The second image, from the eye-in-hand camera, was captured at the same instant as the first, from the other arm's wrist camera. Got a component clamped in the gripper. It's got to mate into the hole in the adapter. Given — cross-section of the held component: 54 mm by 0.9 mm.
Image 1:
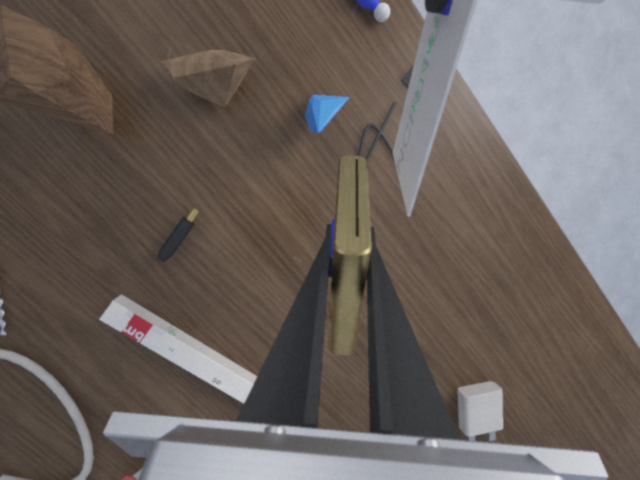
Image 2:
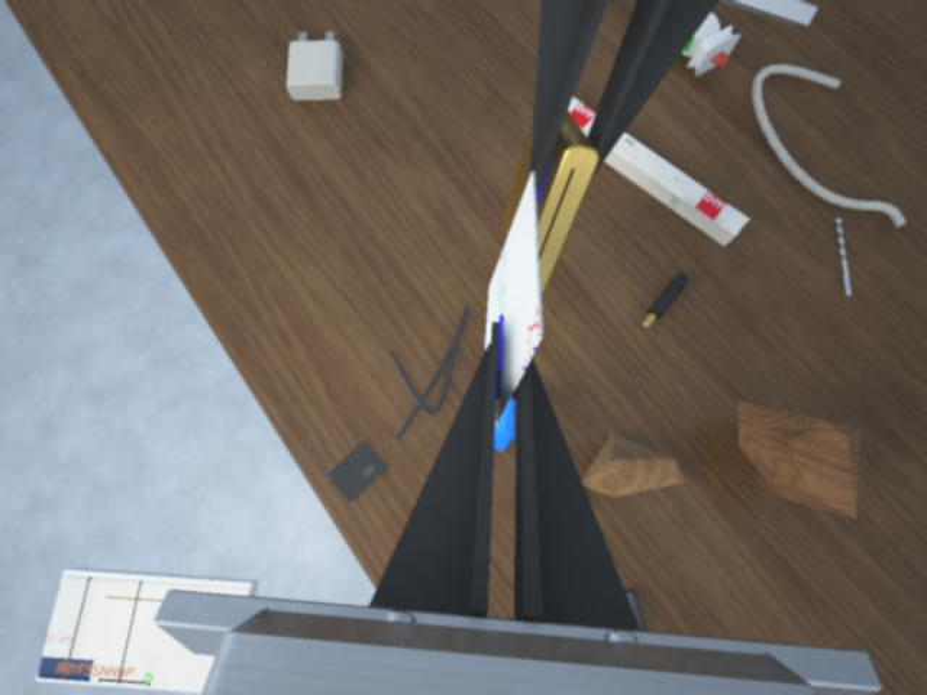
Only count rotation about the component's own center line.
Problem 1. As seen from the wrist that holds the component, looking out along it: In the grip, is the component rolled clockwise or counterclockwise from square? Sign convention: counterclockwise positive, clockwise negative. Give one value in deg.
-14
